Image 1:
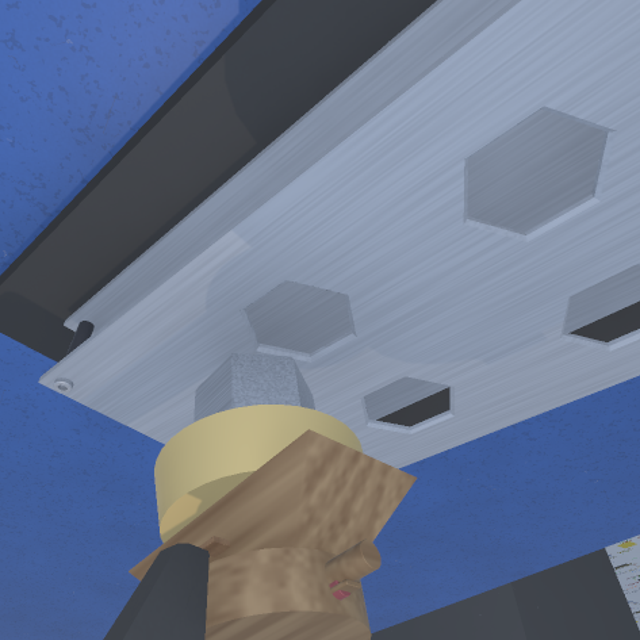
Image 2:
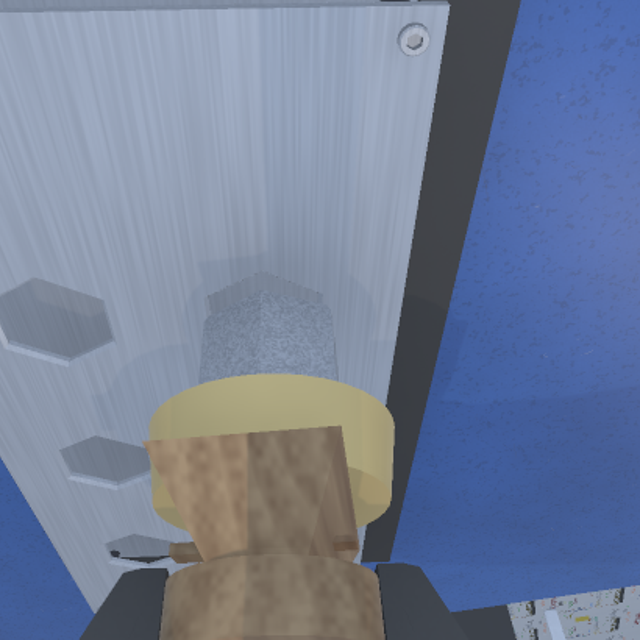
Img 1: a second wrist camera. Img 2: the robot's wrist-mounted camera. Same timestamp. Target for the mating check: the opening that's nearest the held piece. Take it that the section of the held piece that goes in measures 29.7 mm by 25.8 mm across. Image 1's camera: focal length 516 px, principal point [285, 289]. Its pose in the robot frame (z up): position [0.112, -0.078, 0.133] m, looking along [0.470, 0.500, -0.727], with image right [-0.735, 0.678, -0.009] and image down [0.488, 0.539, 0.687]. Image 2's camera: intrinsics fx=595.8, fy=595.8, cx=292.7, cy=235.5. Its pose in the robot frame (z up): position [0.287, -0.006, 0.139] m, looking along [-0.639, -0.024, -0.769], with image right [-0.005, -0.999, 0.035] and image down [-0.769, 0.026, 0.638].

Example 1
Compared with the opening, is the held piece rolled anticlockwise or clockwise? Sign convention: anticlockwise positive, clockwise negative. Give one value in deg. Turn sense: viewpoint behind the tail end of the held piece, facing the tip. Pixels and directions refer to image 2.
7

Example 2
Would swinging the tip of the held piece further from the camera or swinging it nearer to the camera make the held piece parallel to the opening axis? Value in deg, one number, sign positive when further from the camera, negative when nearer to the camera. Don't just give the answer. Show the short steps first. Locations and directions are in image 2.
Tip at [272, 330]
50 mm back along its center line: [272, 601]
If it were straight, that would be at [275, 587]
The difference has a component of 16.7 px further from the camera
At about 2.55 px/mm, that's 16.7 / 2.55 = 6.5 mm
Its tail end leans asin(6.5 / 50) = 7° that way, so its tip points nearer to the camera
Answer: 7

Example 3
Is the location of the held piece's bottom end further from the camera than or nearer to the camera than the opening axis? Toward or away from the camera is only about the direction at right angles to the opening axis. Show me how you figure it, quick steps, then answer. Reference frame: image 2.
Image 2: tip at [272, 330], opening at [264, 319]
Image 1: tip at [255, 388], opening at [299, 324]
Let g be the gap along the axis, d the offset away from image 2's camera, and s the offset to the right in image 2
s ≈ 1.8 mm
In image 2 it looks 2.3 mm out along the axis: 0.74 g + 0.67 d - 0.01 s = 2.3
In image 1 it looks 16.1 mm out along the axis: 0.73 g - 0.43 d - 0.53 s = 16.1
Solving: g = 15.4 mm, d = -13.5 mm
Answer: nearer

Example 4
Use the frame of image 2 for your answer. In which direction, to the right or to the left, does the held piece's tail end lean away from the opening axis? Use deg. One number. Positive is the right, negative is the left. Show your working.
Tip at [272, 330]
50 mm back along its center line: [272, 601]
If it were straight, that would be at [275, 587]
The difference has a component of 2.4 px to the left
At about 6.62 px/mm, that's 2.4 / 6.62 = 0.4 mm
Its tail end leans asin(0.4 / 50) = 0° that way
Answer: 0
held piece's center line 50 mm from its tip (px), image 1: [268, 605]
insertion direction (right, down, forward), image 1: [0.01, -0.69, 0.73]
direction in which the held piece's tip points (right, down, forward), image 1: [-0.09, -0.62, 0.78]
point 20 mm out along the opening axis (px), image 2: [264, 386]
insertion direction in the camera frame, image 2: [-0.04, -0.64, 0.77]
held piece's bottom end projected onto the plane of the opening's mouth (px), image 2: [271, 279]
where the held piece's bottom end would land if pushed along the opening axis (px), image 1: [258, 342]
